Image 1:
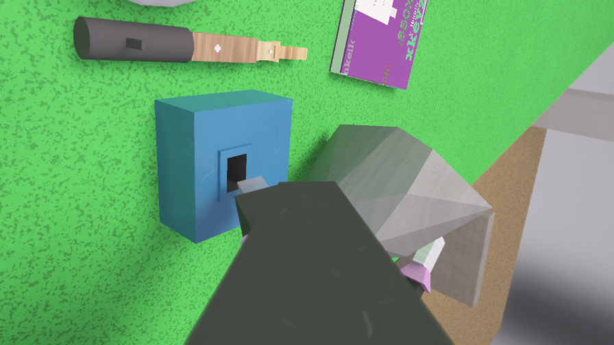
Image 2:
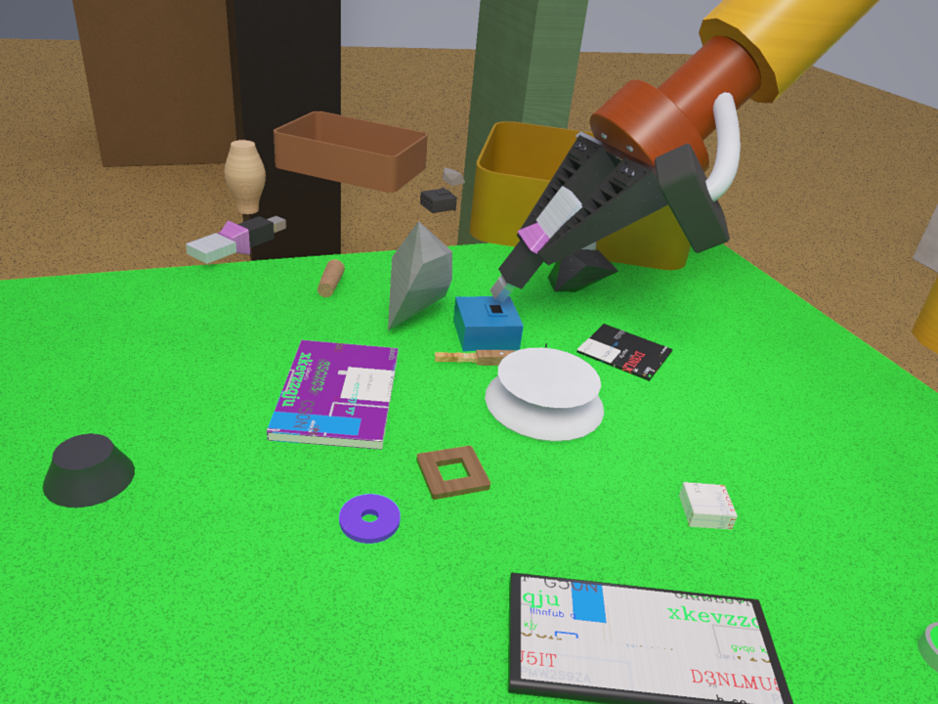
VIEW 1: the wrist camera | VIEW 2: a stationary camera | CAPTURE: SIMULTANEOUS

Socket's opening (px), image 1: [236, 173]
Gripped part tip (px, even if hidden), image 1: [251, 194]
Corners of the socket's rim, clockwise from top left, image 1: [227, 158], [246, 153], [245, 186], [226, 193]
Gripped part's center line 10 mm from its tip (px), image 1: [259, 206]
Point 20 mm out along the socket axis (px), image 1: [279, 191]
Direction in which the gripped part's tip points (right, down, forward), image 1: [-0.34, -0.32, 0.88]
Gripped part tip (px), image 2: [496, 296]
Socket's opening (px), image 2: [496, 309]
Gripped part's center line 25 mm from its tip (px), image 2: [516, 271]
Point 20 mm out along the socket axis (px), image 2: [499, 285]
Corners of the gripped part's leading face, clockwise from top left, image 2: [489, 290], [497, 293], [502, 302], [494, 299]
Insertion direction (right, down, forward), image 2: [-0.09, 0.83, 0.55]
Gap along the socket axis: 7.8 mm
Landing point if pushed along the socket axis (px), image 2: [494, 305]
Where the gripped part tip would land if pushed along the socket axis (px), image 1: [236, 187]
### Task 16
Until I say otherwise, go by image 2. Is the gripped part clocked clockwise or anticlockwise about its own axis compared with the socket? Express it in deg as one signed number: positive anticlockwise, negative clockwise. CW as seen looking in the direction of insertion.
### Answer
11
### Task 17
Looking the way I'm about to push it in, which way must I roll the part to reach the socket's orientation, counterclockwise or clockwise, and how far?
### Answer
Clockwise, 11°.
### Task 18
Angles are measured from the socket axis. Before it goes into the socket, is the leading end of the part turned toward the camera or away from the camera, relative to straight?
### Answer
toward
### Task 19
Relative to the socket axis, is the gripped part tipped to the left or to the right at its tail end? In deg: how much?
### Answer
29 deg right
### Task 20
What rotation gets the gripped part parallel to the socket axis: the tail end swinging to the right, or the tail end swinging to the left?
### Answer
Left
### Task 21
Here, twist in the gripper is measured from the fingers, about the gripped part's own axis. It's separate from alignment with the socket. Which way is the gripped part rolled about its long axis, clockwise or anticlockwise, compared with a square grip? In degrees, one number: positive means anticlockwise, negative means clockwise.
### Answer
4
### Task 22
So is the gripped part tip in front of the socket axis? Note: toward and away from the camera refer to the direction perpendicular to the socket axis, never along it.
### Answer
No
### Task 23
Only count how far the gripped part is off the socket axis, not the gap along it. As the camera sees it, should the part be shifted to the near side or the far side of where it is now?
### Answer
the near side
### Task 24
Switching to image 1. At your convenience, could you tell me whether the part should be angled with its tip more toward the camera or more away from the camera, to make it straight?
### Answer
Toward
